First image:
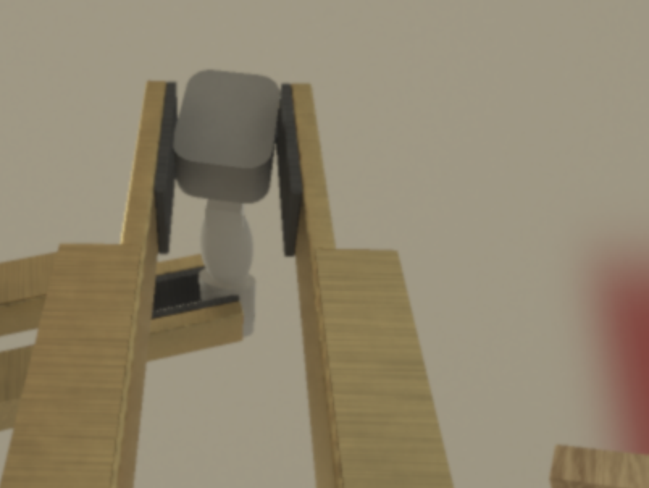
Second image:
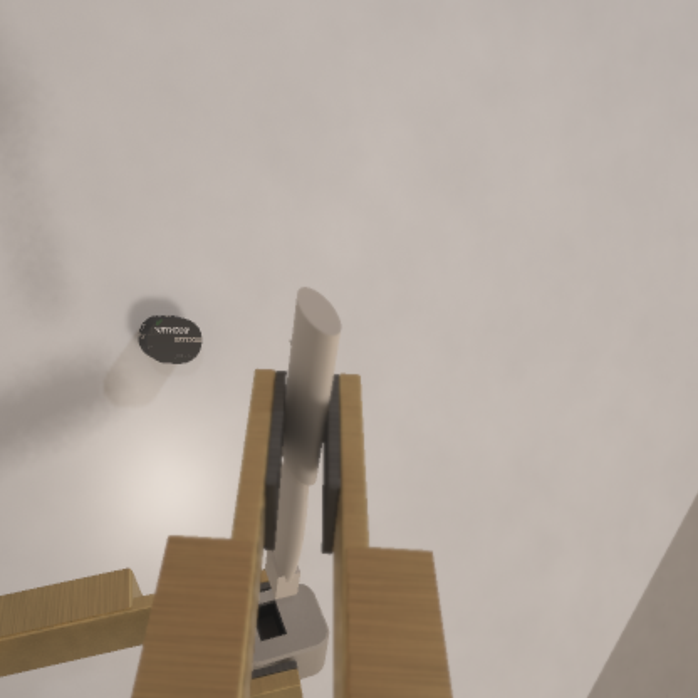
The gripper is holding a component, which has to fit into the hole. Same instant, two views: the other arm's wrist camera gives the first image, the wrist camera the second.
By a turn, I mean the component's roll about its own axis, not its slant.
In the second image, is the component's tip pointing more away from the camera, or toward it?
away

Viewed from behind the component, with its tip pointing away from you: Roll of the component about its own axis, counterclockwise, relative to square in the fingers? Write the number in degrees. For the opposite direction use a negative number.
21
